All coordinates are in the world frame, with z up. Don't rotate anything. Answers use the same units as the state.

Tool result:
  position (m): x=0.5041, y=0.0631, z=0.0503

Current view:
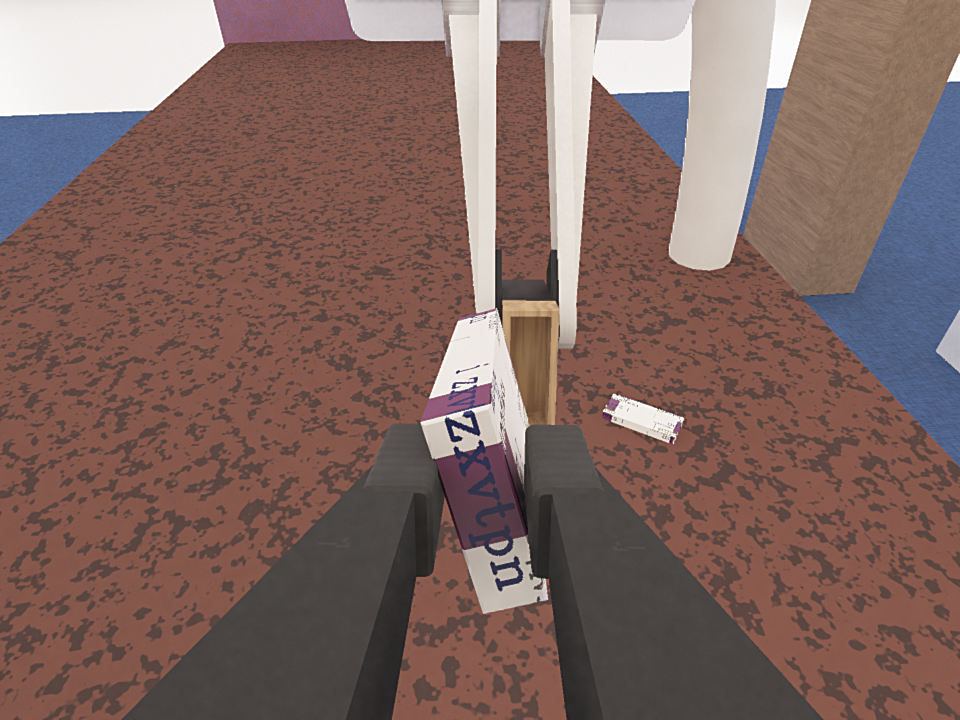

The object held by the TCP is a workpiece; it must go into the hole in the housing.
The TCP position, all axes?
x=0.5041, y=0.0631, z=0.0503
